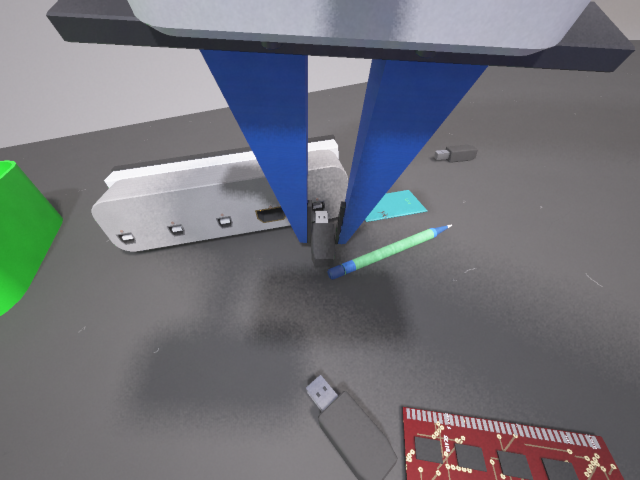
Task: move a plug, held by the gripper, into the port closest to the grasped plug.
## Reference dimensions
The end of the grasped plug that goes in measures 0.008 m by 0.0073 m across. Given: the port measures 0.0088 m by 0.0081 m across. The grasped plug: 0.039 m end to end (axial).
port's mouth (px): (318, 207)
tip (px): (320, 214)
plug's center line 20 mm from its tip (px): (322, 237)
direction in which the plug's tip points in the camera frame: [-0.05, -0.83, 0.55]
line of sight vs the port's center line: 33.1°
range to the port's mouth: 20.0 cm
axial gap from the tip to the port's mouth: 10.6 mm
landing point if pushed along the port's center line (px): (318, 206)
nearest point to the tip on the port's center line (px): (320, 215)

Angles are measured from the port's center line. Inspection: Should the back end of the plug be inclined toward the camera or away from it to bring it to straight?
The back end should be inclined 15.7° toward the camera.

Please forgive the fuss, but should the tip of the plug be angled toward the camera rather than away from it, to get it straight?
No

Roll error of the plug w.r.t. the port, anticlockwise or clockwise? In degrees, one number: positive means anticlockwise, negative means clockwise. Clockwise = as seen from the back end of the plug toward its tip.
-7.6

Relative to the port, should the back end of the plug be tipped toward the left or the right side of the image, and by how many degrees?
Toward the right side, 10.8 degrees

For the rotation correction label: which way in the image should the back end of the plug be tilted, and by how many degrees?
Right, 10.8°
